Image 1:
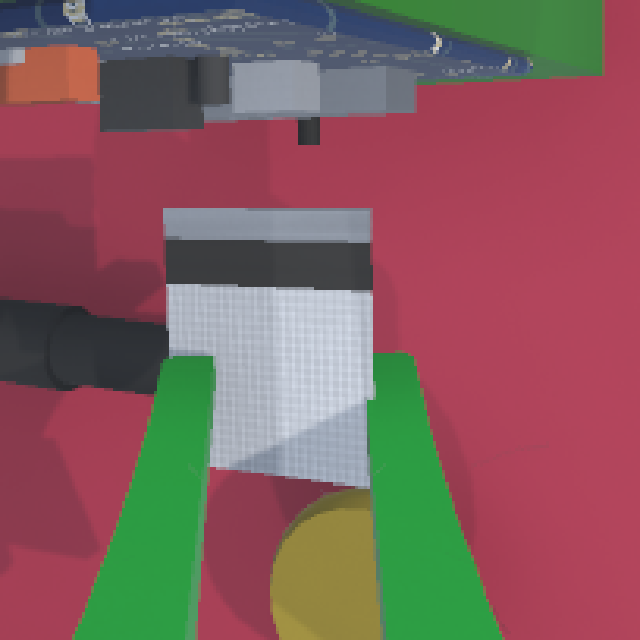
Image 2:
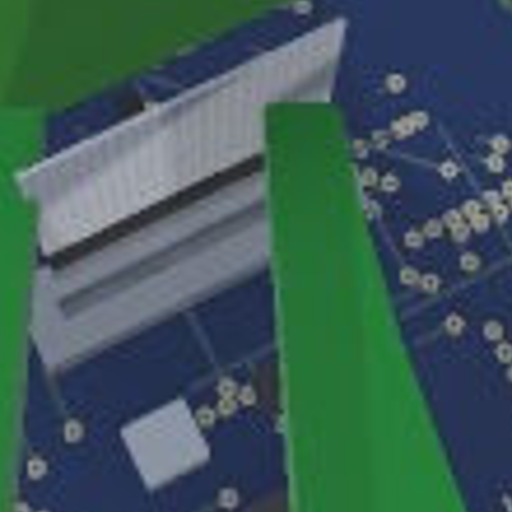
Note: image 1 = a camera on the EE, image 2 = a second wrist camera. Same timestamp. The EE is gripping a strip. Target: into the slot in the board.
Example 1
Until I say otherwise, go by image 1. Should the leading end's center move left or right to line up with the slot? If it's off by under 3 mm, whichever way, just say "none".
none
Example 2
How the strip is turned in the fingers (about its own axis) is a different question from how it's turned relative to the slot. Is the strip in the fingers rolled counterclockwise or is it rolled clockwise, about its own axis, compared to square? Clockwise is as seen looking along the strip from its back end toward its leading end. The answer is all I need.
Counterclockwise
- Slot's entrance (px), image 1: [258, 118]
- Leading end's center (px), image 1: [262, 208]
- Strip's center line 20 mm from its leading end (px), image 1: [266, 363]
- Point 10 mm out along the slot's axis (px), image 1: [260, 197]
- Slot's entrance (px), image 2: [190, 244]
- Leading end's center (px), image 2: [187, 212]
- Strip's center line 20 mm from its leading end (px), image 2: [185, 152]
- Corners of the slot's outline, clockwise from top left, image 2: [56, 300], [312, 173], [321, 189], [64, 317]
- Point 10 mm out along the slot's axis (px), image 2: [190, 220]
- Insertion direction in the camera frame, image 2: [0.04, 0.41, 0.91]
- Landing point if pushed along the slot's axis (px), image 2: [188, 240]
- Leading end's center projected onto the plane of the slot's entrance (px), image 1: [260, 118]
